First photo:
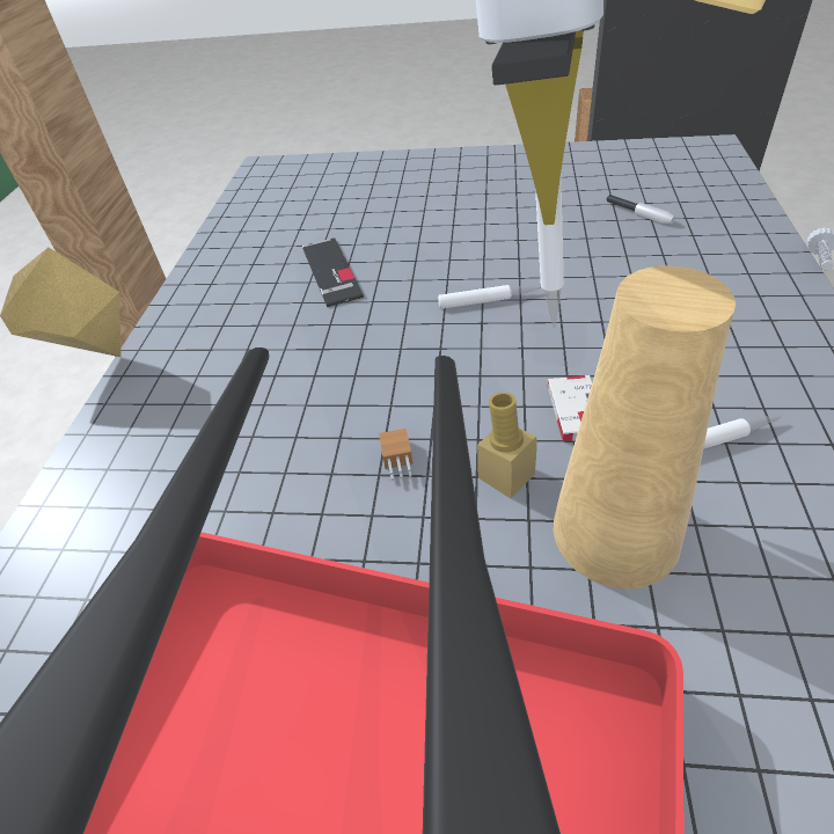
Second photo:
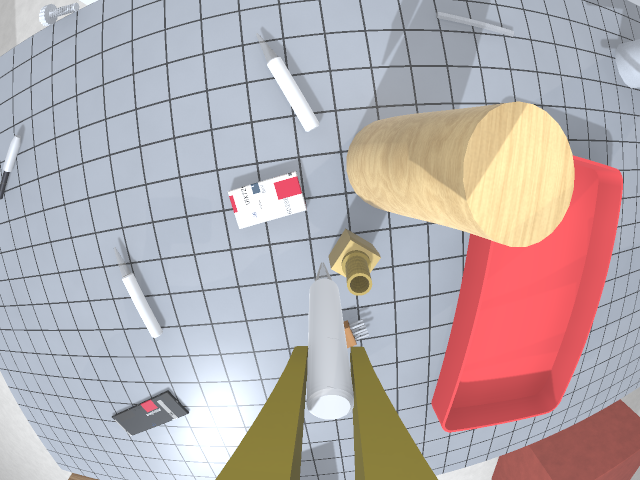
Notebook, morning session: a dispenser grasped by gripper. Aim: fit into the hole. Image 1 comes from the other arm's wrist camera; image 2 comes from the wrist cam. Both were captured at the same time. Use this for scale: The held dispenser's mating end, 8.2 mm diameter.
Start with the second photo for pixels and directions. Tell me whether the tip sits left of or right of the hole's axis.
Left

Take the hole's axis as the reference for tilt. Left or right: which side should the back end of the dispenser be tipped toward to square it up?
Left

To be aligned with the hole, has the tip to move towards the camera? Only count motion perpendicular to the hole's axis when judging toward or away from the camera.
No
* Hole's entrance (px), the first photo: [502, 400]
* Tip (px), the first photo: [554, 327]
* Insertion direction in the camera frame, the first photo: [0.17, 0.75, 0.64]
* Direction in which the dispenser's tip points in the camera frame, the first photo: [0.18, 0.72, 0.67]
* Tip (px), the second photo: [322, 264]
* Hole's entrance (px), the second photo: [359, 284]
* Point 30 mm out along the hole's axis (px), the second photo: [364, 315]
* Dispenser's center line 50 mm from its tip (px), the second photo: [326, 336]
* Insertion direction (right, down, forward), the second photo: [0.03, -0.33, 0.94]
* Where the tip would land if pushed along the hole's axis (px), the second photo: [323, 239]
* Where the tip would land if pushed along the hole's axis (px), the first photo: [556, 376]

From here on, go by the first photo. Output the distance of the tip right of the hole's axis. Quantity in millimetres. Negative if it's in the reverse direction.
27.4
